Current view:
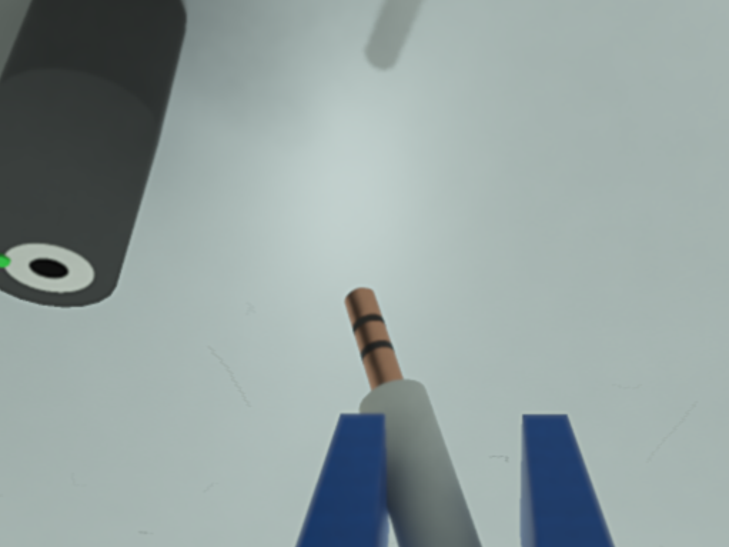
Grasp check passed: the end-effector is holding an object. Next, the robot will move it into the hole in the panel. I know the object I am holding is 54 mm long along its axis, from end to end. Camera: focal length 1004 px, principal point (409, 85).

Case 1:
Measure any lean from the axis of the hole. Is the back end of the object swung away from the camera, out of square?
No

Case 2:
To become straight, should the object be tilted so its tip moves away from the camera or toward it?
It should be tilted so its tip moves toward the camera.

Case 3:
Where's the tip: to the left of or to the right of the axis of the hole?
right
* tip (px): (358, 294)
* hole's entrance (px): (48, 268)
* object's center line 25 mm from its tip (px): (425, 502)
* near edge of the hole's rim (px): (48, 257)
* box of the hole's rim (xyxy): [28, 257, 69, 278]
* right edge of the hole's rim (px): (69, 271)
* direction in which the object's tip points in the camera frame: [-0.28, -0.61, 0.74]
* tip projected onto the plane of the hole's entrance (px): (358, 290)
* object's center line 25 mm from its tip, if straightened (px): (343, 530)
